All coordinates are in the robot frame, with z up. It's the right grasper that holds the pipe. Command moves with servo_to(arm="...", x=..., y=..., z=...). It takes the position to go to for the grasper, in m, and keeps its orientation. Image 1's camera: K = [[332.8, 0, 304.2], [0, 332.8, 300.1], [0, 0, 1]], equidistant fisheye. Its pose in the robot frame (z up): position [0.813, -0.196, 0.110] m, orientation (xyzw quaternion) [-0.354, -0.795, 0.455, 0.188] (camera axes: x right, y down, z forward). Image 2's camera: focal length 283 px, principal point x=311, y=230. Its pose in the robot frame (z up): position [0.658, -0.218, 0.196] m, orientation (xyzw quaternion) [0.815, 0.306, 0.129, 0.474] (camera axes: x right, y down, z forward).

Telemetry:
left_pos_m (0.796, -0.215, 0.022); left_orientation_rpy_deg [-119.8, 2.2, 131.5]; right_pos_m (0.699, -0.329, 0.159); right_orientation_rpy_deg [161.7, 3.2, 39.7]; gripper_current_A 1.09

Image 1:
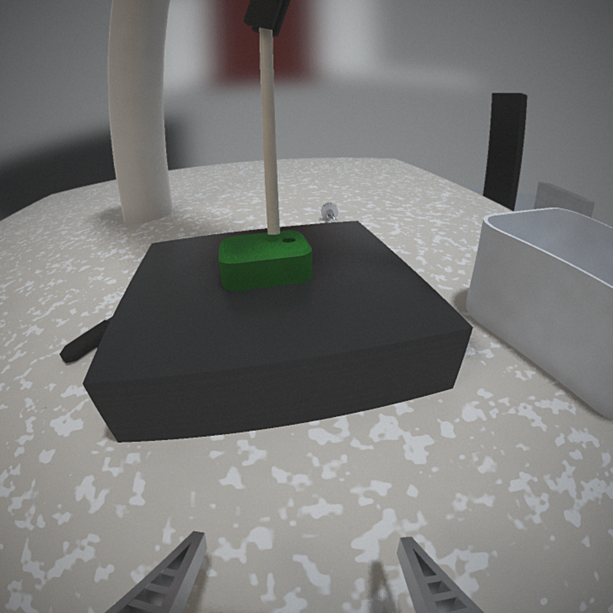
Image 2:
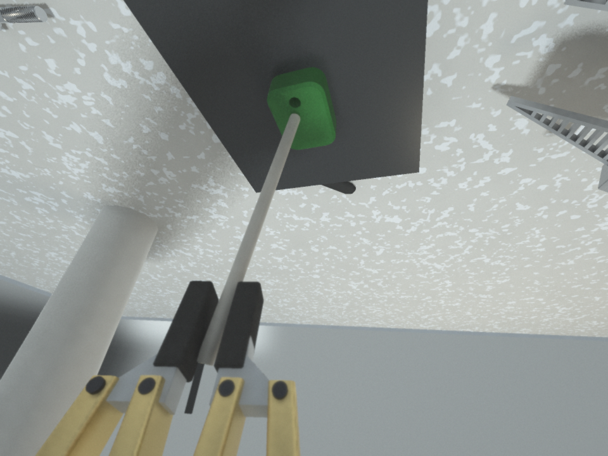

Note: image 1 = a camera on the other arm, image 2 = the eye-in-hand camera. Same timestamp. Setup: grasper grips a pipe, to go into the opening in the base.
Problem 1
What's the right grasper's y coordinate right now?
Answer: -0.329 m
